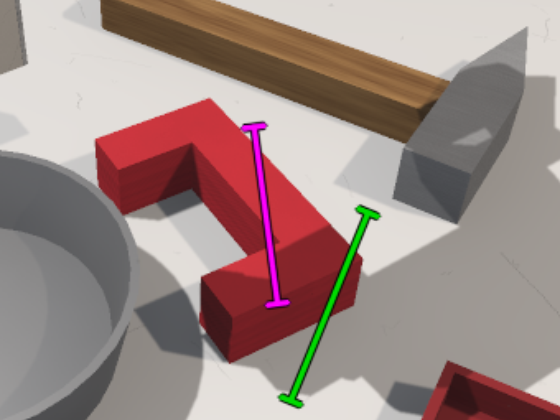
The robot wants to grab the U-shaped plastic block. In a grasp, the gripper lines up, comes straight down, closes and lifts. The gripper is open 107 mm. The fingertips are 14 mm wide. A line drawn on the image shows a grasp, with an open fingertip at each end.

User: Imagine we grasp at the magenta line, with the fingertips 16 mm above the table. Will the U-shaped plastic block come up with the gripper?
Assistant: No
